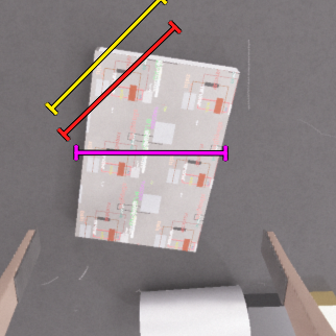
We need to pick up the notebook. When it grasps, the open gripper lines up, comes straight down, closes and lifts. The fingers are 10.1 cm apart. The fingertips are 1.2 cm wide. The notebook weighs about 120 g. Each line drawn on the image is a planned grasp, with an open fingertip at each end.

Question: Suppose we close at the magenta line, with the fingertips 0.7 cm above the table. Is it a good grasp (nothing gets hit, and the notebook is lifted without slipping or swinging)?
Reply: Yes.
